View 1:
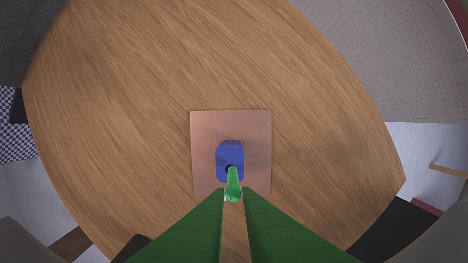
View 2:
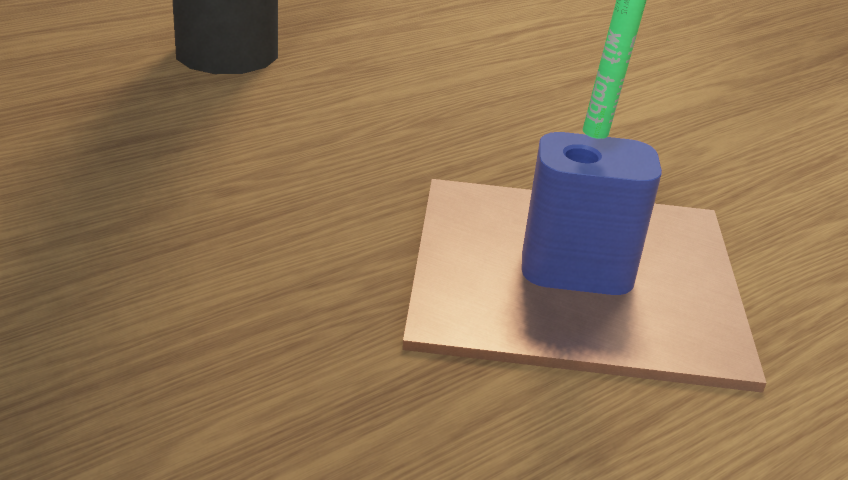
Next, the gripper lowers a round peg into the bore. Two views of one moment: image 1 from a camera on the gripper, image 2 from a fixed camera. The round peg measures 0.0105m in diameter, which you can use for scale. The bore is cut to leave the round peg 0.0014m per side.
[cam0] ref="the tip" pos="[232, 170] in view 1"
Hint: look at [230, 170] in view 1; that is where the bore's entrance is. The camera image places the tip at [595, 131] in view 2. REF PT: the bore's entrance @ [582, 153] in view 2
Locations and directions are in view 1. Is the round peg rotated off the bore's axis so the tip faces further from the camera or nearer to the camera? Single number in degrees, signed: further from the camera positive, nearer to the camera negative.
3.7

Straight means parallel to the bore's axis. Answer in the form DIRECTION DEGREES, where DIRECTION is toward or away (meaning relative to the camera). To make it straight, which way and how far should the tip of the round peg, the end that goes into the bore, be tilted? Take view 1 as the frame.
toward 3.7
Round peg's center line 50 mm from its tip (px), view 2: [628, 11]
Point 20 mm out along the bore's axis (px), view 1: [229, 175]
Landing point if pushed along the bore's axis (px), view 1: [232, 167]
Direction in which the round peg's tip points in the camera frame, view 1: [-0.02, 0.01, 1.00]
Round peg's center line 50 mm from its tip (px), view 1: [232, 182]

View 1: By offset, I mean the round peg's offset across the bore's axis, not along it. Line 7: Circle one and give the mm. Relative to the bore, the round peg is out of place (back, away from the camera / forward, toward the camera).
Forward, toward the camera, 3.4 mm

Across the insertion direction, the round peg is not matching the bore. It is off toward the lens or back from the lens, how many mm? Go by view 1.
Toward the lens, 3.4 mm.
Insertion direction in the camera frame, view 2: [-0.07, 0.83, 0.56]
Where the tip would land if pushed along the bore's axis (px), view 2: [590, 157]

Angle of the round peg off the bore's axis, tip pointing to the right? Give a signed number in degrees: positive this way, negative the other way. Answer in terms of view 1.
-1.2
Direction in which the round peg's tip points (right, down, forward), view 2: [-0.13, 0.80, 0.58]
